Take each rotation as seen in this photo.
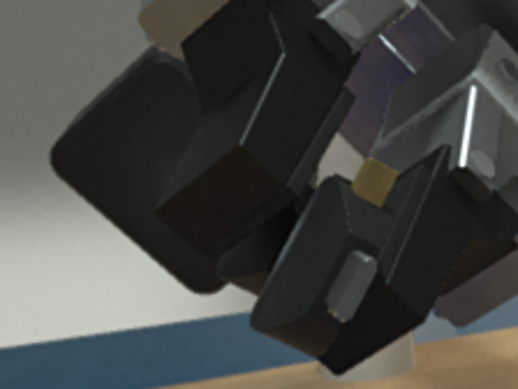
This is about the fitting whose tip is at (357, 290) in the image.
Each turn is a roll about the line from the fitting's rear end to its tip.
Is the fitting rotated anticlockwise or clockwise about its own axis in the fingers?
Anticlockwise
